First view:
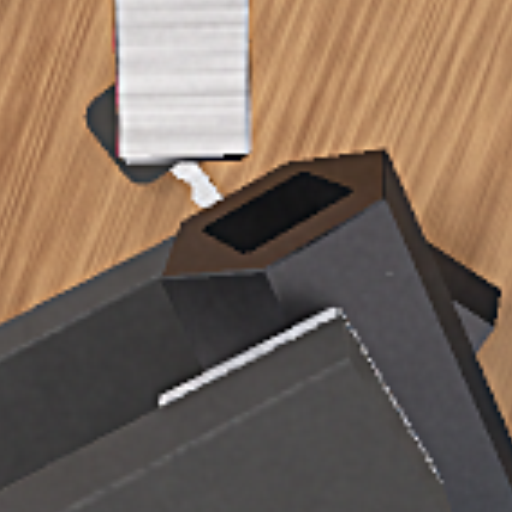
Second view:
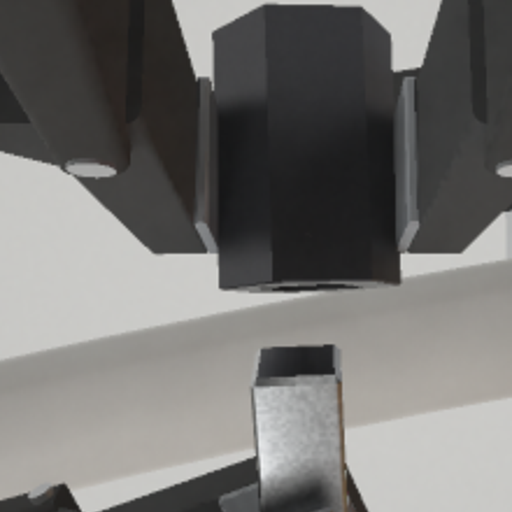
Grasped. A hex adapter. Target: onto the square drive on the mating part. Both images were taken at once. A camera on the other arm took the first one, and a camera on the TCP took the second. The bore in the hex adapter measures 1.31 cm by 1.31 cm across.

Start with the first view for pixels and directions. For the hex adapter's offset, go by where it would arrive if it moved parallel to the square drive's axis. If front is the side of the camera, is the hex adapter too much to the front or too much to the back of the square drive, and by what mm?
Too much to the back, 2.7 mm.
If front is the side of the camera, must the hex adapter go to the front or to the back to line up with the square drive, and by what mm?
To the front, 2.7 mm.
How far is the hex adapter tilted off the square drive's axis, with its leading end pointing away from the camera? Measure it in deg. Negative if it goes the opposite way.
-1
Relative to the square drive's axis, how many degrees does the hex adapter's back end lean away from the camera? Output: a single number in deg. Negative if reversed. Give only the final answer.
1
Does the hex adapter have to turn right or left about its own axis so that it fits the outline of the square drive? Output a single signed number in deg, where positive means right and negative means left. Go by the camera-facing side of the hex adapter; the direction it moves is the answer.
-21
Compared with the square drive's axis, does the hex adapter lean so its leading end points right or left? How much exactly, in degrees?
Left, 23°
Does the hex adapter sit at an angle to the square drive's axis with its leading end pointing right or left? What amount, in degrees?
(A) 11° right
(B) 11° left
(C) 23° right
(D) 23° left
D
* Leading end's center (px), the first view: (275, 210)
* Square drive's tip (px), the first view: (184, 146)
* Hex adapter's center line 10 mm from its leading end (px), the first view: (313, 294)
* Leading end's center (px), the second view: (311, 287)
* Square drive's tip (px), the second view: (296, 360)
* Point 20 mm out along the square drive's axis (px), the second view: (288, 225)
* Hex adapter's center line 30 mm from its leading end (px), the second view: (304, 91)
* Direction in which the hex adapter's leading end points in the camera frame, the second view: [0.03, 1.00, -0.08]
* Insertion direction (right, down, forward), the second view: [0.05, 0.95, 0.31]
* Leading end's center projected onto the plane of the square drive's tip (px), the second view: (314, 335)
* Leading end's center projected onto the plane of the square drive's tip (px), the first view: (275, 137)
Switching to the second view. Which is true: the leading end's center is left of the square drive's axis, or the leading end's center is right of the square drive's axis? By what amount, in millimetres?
Right, 2.8 mm
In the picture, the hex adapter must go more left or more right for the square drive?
More left
